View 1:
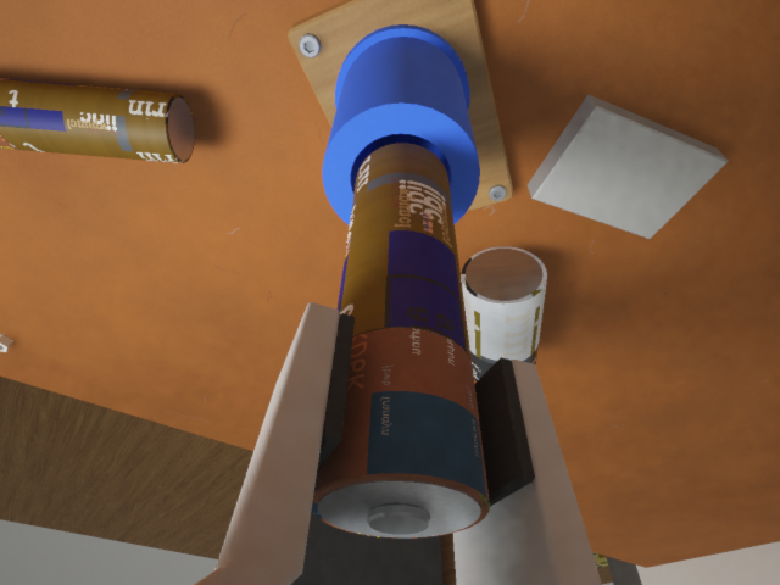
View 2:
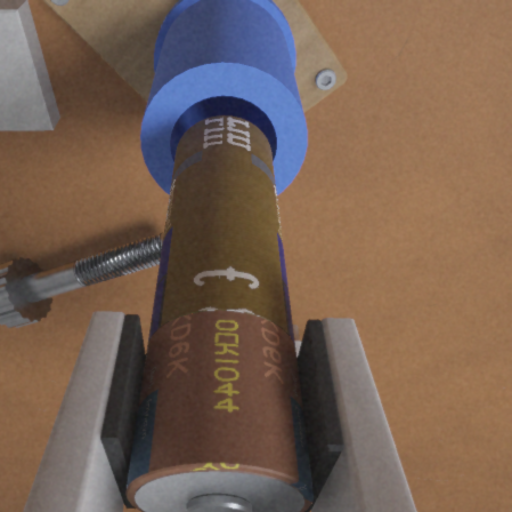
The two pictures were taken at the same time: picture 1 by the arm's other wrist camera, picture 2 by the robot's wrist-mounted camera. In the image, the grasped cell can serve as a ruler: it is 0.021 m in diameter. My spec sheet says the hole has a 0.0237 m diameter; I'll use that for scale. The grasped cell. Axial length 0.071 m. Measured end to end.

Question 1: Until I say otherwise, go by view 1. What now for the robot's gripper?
Shift the grasped cell 1.0 mm farther from the camera. Then guide it straight in.
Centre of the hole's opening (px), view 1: [400, 181]
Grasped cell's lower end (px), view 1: [402, 185]
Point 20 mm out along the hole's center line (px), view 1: [399, 235]
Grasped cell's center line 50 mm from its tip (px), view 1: [400, 369]
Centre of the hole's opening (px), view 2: [223, 147]
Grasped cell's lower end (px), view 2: [223, 160]
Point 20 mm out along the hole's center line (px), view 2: [222, 203]
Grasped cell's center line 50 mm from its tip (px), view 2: [221, 353]
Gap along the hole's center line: 3.2 mm
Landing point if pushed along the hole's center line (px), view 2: [223, 152]
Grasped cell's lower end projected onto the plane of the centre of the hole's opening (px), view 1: [402, 177]
